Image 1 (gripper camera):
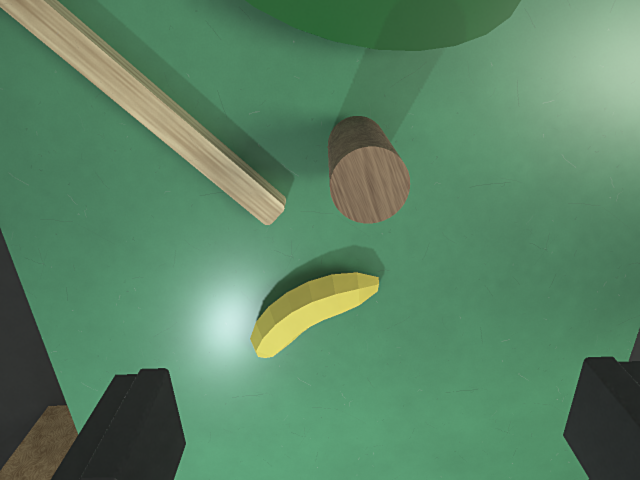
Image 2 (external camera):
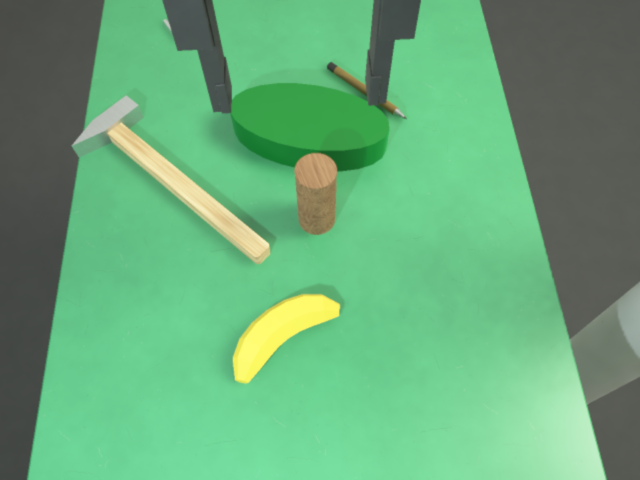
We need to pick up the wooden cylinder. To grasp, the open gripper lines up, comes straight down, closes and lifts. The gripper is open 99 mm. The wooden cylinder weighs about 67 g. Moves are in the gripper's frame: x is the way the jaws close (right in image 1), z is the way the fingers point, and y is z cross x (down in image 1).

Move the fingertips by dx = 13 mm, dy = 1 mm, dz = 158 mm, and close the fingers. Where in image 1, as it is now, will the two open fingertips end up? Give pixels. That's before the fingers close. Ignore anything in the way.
(281, 200) and (451, 194)

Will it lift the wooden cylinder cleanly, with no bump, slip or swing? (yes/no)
yes

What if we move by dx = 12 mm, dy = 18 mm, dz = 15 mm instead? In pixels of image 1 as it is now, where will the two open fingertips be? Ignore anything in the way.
(244, 413) and (575, 405)

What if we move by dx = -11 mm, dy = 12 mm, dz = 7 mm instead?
(153, 421) and (508, 412)
